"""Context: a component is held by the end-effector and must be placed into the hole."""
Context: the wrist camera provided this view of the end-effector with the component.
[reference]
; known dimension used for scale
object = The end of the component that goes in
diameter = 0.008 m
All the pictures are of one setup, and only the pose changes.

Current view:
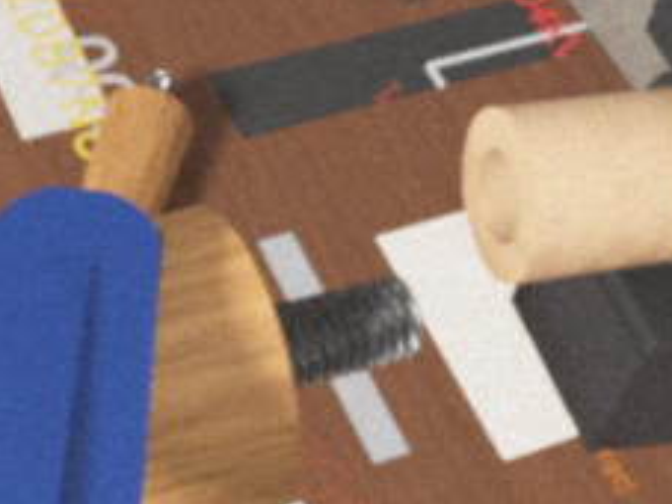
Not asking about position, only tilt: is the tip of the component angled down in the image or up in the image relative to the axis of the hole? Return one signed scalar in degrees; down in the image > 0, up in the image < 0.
-5
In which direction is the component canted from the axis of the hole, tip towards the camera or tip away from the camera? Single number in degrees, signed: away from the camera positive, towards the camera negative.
5
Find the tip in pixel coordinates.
(403, 315)

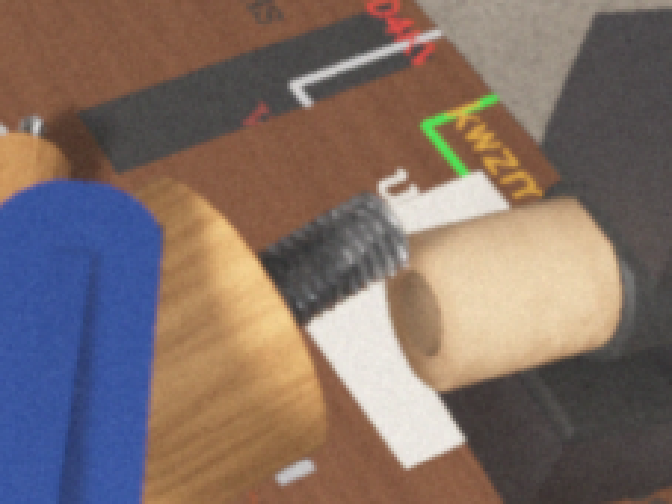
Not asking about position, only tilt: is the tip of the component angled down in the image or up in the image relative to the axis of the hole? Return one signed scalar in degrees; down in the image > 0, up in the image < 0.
-16
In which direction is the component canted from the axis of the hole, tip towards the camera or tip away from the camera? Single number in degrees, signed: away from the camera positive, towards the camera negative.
0
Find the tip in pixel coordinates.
(384, 228)

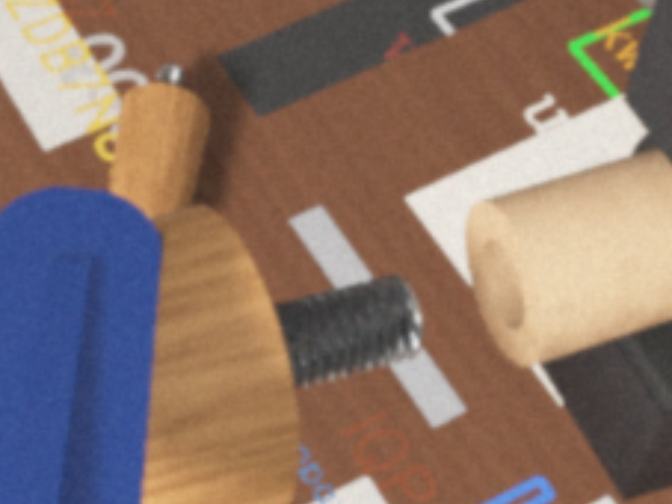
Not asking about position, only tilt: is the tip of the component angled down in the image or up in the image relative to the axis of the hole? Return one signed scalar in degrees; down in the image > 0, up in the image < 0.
3
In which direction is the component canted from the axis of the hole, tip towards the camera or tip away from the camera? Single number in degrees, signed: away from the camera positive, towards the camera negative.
7
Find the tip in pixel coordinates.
(403, 315)
